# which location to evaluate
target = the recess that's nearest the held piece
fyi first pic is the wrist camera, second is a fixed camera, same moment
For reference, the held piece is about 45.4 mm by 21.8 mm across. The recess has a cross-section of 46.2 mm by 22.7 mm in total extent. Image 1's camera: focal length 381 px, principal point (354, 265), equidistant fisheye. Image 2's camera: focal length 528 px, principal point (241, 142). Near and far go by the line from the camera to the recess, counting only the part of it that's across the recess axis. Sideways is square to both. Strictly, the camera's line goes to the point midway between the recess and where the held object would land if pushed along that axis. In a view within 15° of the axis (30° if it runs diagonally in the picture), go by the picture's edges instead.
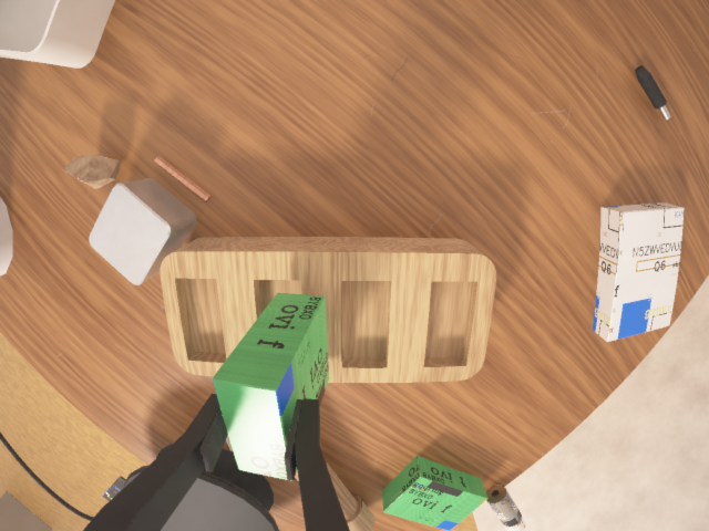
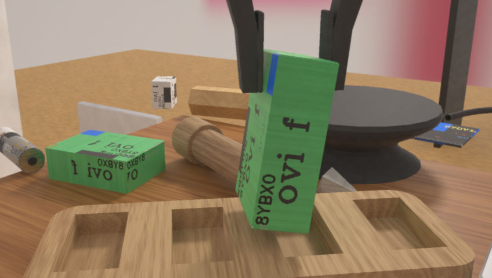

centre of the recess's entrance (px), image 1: (279, 325)
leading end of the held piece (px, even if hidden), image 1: (304, 337)
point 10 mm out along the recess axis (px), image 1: (275, 334)
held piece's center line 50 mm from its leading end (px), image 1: (268, 409)
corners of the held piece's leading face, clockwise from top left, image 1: (279, 293), (324, 296), (328, 377), (288, 372)
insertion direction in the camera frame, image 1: [0.00, -0.28, 0.96]
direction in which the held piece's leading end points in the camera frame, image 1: [0.16, -0.36, 0.92]
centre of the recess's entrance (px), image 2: (300, 226)
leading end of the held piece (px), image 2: (268, 210)
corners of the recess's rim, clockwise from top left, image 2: (263, 204), (312, 201), (343, 253), (284, 257)
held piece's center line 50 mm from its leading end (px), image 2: (288, 90)
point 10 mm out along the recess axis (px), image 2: (300, 204)
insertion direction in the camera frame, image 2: [0.00, 0.95, 0.31]
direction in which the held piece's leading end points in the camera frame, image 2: [-0.14, 0.97, 0.20]
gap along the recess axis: 6.6 mm
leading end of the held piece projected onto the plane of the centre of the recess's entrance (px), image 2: (268, 225)
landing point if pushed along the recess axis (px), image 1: (306, 331)
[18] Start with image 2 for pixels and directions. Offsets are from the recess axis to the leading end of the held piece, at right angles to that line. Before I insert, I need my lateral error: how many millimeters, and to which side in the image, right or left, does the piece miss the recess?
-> 13.1 mm, left
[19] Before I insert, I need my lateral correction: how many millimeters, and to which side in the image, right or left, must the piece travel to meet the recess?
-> 13.1 mm, right
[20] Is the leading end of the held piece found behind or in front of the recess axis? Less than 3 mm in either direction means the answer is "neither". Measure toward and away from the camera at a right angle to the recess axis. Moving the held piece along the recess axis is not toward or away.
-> neither
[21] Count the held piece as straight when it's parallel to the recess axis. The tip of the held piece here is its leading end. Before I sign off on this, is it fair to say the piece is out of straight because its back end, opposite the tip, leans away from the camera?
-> Yes
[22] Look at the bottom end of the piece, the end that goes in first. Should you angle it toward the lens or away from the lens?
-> away
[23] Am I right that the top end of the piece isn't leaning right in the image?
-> No
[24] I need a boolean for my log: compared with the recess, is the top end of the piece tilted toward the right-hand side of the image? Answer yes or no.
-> yes
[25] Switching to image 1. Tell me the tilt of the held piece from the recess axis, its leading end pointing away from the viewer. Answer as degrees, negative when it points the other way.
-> -8
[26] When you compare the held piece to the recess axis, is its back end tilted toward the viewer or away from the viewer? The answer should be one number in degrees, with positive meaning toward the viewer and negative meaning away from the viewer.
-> -8
